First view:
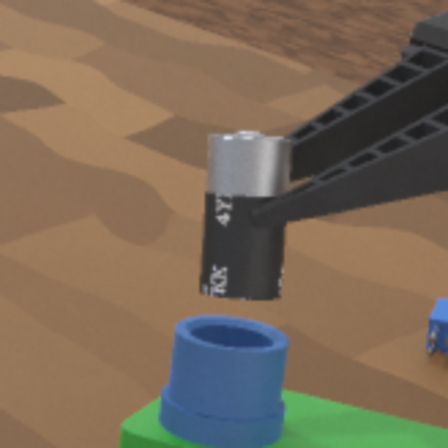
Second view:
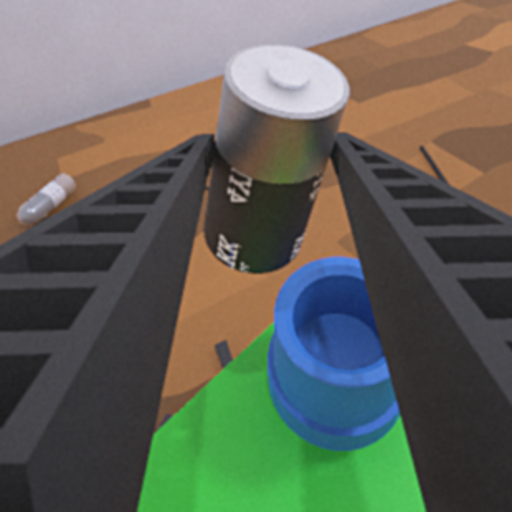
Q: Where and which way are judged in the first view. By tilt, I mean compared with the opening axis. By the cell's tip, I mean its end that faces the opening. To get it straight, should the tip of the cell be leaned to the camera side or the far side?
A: Lean it 9° to the far side.
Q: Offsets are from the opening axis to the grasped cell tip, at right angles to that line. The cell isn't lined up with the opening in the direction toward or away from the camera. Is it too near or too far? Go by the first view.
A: Too near
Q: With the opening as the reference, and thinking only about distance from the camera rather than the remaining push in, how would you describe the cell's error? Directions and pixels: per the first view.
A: Closer to the camera than the target
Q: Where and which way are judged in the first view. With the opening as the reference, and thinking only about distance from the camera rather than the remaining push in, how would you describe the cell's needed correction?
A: Further from the camera
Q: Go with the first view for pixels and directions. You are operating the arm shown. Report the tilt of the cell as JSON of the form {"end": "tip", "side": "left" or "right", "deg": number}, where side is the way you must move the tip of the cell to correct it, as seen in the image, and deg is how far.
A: {"end": "tip", "side": "left", "deg": 4}
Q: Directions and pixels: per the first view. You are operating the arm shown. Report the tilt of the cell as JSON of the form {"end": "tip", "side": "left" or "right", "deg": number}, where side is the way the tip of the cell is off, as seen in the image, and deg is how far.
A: {"end": "tip", "side": "right", "deg": 4}
